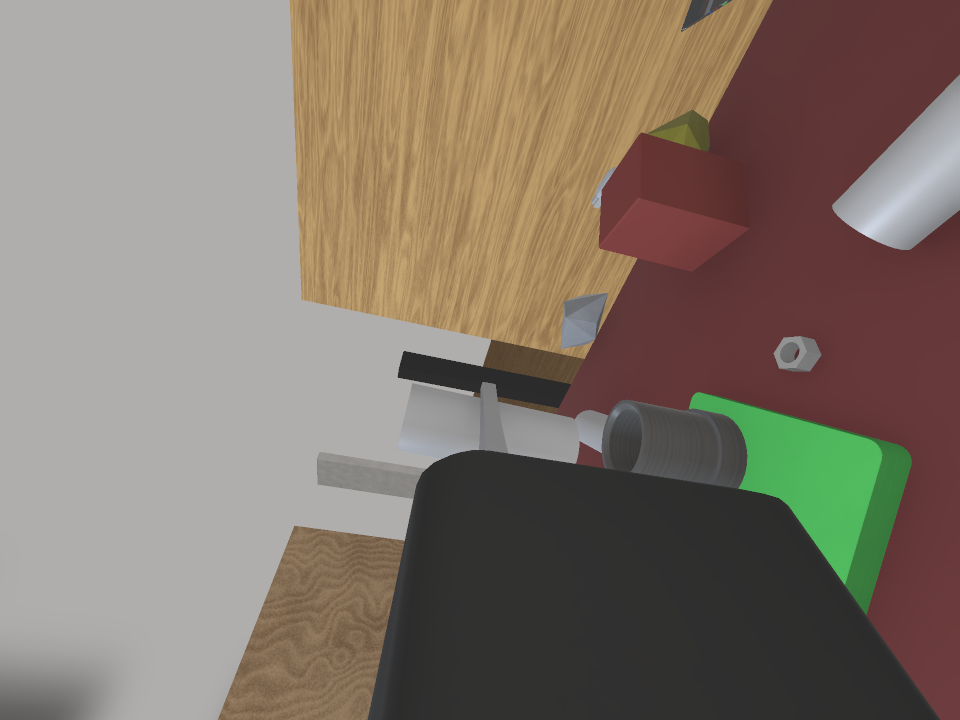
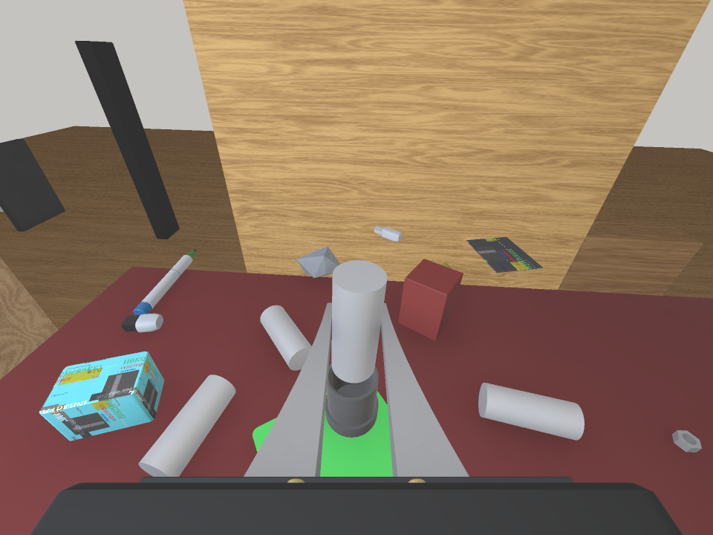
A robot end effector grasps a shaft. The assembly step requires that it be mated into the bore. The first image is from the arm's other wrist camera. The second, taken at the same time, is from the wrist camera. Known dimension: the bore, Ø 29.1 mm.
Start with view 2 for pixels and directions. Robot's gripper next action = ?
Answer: Move the shaft 11.9 mm away from the camera. Then guide it straight in.
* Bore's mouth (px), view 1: [620, 439]
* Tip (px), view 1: [565, 449]
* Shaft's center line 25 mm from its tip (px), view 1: [507, 437]
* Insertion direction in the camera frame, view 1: [0.97, 0.20, 0.14]
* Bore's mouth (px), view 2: [352, 375]
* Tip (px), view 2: [353, 363]
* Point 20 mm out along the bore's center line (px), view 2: [352, 356]
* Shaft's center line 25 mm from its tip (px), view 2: [355, 335]
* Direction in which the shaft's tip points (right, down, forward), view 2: [-0.05, 0.82, 0.57]
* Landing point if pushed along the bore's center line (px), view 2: [352, 391]
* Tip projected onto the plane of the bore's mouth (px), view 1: [629, 460]
